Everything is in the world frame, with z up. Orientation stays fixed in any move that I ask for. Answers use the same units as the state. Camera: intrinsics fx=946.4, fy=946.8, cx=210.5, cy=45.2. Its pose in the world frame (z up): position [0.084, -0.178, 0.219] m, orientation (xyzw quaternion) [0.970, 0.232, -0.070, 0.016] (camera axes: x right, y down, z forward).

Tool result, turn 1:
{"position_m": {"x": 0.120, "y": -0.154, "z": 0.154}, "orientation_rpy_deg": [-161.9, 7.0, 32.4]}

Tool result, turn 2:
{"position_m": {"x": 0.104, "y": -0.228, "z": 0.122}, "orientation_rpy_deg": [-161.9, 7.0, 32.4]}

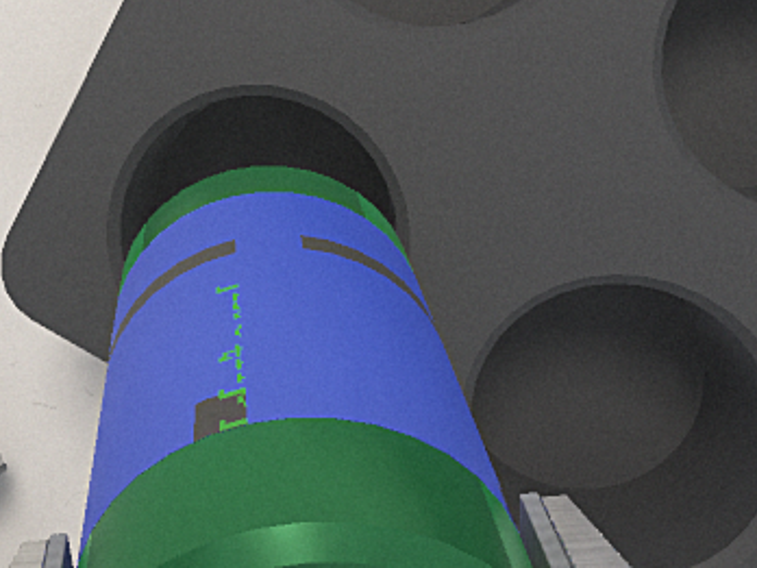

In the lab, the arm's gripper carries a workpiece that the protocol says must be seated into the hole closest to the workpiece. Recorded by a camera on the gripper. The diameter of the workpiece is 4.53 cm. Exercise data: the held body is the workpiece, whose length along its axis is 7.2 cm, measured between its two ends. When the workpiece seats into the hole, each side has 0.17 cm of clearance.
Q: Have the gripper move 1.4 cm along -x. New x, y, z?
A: {"x": 0.090, "y": -0.228, "z": 0.122}
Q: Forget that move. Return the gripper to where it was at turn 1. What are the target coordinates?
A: {"x": 0.120, "y": -0.154, "z": 0.154}
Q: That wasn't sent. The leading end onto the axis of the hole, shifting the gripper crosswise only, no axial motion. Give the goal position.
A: {"x": 0.099, "y": -0.224, "z": 0.122}
